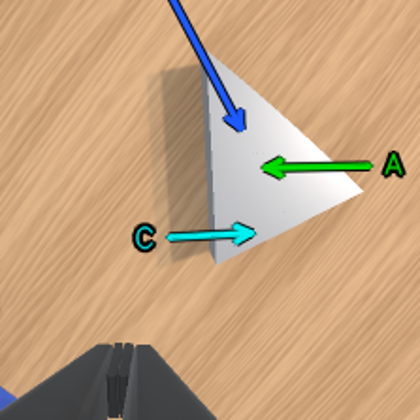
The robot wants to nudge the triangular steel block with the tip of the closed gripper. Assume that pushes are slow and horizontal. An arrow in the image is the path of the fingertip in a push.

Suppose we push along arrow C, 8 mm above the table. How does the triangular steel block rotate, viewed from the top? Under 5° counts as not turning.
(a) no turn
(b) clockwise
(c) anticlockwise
c
